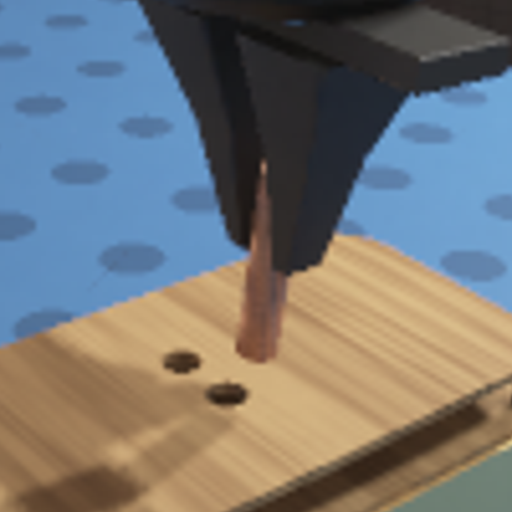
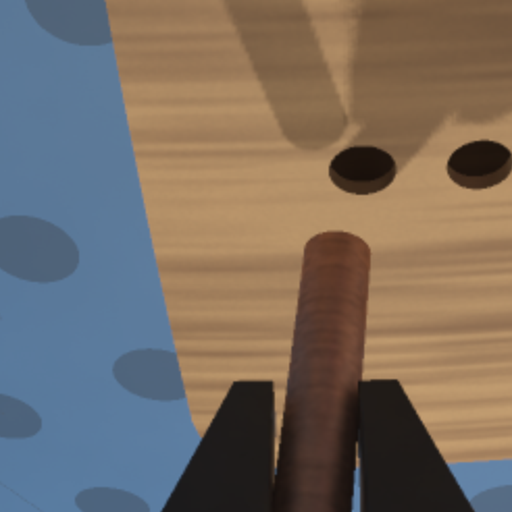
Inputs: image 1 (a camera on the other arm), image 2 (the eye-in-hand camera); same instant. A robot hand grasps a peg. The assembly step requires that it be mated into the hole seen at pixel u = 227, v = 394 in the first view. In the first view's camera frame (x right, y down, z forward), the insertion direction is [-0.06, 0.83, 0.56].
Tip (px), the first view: (256,350)
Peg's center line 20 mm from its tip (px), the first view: (270,260)
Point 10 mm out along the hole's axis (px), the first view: (228,350)
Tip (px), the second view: (337,252)
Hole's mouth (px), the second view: (362,170)
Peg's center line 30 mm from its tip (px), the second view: (316,465)
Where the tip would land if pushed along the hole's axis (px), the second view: (337,195)
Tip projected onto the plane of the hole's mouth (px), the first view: (254,394)
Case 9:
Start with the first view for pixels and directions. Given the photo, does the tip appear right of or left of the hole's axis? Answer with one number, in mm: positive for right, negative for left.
5.4
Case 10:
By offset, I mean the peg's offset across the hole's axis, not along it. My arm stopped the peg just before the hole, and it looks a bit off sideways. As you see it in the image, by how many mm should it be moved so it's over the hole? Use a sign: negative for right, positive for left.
+5.4 mm
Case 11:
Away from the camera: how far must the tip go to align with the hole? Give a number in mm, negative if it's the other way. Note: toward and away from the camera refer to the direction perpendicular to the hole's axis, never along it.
-0.2
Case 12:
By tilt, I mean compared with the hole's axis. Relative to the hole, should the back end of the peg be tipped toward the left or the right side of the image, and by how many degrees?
Toward the left side, 5.0 degrees
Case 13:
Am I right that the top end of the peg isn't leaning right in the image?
No
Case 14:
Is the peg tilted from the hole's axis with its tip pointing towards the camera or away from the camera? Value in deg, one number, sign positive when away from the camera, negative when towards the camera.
1.7
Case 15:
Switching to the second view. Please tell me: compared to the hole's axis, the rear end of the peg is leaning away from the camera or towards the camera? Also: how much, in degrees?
Away, 2.8 degrees
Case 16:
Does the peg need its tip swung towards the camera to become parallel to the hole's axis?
No
